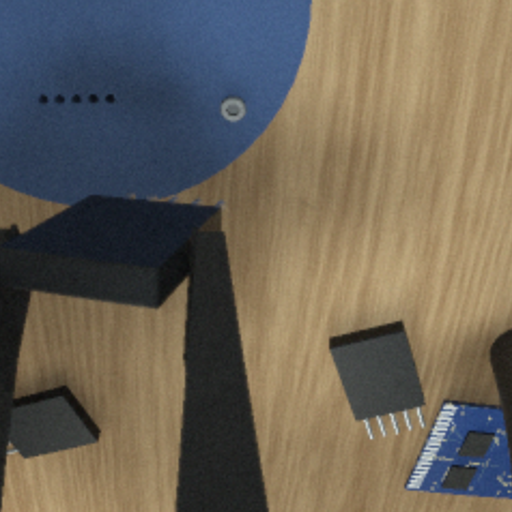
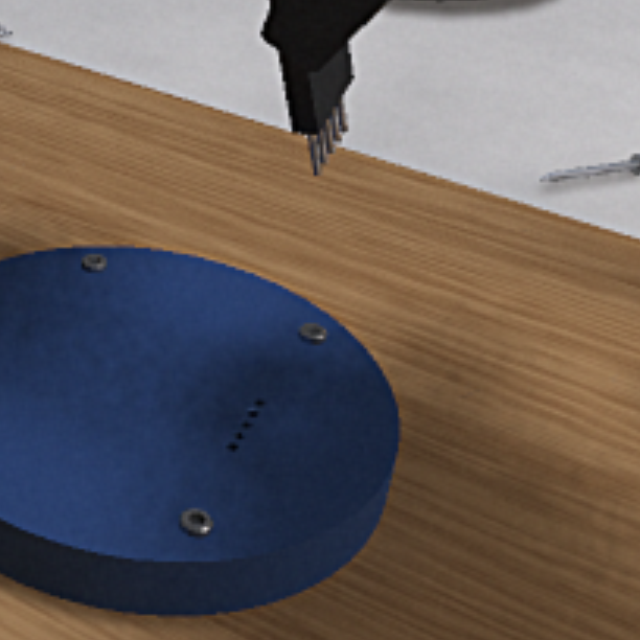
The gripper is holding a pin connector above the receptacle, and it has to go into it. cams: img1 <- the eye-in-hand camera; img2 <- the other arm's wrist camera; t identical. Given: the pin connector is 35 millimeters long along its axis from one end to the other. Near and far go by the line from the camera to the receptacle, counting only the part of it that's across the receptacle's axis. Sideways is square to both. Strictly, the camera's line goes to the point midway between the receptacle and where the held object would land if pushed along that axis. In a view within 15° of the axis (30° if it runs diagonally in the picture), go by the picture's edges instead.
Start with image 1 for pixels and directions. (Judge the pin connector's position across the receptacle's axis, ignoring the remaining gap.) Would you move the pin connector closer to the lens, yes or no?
No
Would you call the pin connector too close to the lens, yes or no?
Yes
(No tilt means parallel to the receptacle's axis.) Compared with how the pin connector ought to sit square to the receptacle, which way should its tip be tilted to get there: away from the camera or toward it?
Toward it
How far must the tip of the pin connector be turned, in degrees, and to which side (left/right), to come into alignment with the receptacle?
15 degrees, left
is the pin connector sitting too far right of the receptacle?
yes
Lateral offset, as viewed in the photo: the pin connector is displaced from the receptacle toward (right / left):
Right
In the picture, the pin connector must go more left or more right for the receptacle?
More left
